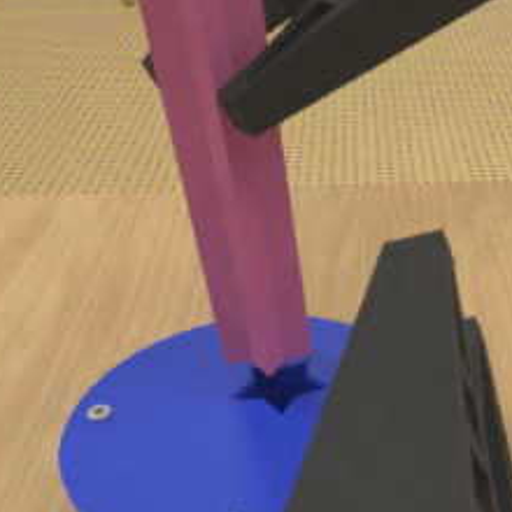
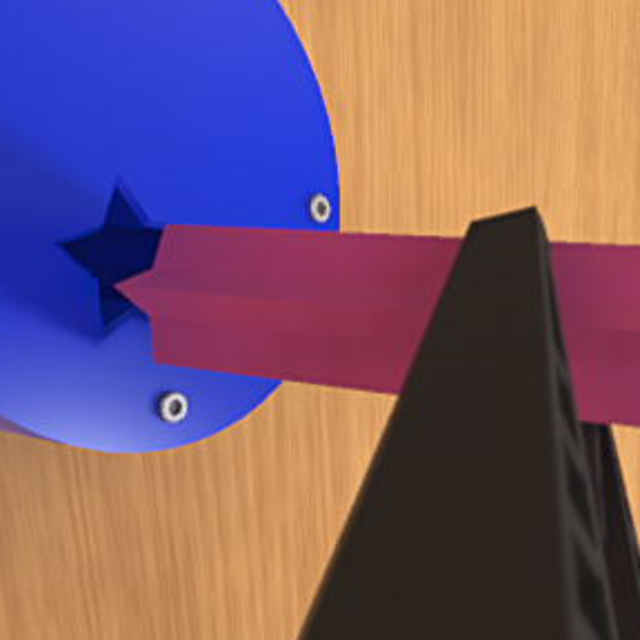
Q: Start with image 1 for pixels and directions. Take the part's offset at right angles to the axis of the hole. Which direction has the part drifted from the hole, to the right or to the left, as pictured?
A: It has drifted to the left.
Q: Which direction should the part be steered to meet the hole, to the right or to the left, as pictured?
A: It should be steered to the right.
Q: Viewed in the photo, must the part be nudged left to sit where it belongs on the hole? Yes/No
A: No
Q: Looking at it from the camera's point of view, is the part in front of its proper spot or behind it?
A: behind
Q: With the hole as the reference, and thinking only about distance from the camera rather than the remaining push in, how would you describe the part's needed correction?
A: Closer to the camera
